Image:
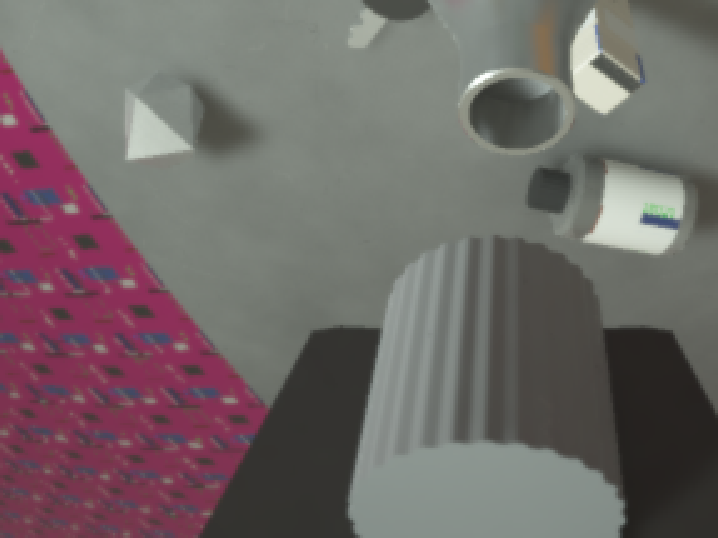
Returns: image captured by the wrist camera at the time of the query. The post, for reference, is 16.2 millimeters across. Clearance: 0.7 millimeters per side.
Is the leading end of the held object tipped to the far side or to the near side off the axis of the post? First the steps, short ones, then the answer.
If it were straight, the held object would be seen about 54° from end-on
It's seen about 41° from end-on
Its tail end leans 54 - 41 = 13° to the near side, so its leading end points to the far side
Answer: far side

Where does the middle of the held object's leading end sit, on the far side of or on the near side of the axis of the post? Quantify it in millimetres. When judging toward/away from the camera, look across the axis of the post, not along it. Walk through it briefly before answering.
Leading end at [494, 317], post at [517, 114]
Gap along the axis ≈ 35.9 mm
Pushed straight on, it lands at [495, 102]
Its miss has a component of 12.2 px to the near side
Scale that way ≈ 5.5 px/mm
Offset = 12.2 / 5.5 = 2.2 mm
Answer: near side, 2.2 mm
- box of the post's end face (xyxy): [458, 68, 576, 156]
